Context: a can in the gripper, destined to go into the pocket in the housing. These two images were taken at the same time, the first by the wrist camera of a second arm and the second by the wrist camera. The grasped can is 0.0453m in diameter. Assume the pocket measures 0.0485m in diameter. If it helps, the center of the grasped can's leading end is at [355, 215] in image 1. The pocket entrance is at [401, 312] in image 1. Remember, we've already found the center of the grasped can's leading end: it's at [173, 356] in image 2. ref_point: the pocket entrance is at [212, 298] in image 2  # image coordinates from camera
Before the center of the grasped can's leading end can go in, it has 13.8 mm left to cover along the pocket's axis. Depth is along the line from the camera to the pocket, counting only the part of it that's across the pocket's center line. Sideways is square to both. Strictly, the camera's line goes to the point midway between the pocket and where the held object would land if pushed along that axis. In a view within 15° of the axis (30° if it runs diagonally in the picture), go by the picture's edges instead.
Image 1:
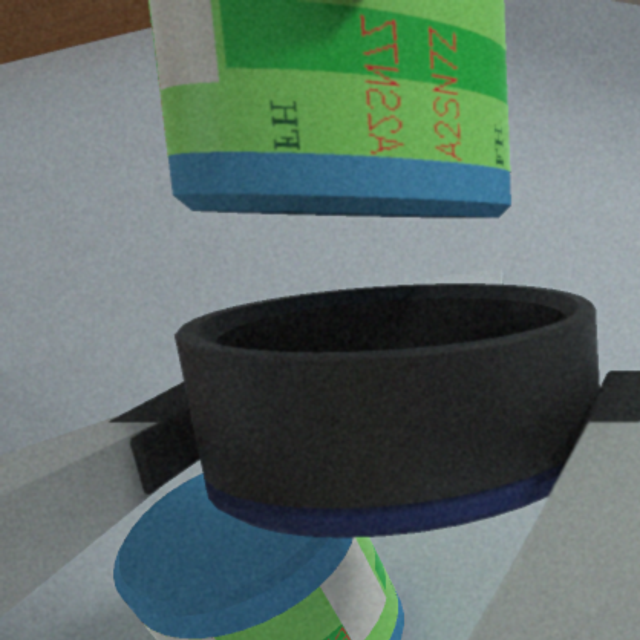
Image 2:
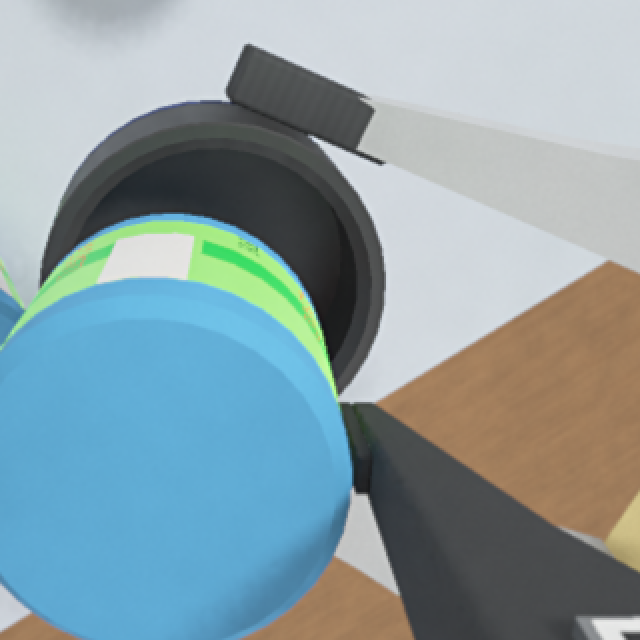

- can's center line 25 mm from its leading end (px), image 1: [342, 35]
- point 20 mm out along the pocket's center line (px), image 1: [384, 172]
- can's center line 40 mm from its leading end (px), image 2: [153, 470]
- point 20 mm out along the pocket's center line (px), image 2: [220, 343]
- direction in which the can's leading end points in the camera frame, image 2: [0.06, -0.35, 0.93]
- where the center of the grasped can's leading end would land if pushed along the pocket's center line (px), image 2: [172, 325]
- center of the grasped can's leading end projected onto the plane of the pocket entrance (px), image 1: [368, 306]

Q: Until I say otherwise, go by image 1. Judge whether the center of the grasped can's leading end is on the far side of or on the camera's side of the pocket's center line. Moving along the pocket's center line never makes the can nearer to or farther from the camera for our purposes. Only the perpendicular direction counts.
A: far side

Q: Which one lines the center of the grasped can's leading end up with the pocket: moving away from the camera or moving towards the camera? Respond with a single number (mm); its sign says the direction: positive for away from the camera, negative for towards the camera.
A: -6.7

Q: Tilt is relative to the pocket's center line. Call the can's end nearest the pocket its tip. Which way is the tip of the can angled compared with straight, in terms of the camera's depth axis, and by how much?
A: Toward the camera, 4°

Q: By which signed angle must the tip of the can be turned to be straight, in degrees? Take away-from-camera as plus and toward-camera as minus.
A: +4°

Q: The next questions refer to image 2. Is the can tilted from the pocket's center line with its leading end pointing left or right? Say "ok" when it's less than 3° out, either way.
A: right

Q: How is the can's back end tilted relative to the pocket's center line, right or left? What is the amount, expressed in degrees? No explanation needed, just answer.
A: left, 4°

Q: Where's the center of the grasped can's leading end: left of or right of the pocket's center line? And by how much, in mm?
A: left, 7.1 mm

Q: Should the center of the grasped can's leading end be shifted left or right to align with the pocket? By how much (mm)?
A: right, 7.1 mm
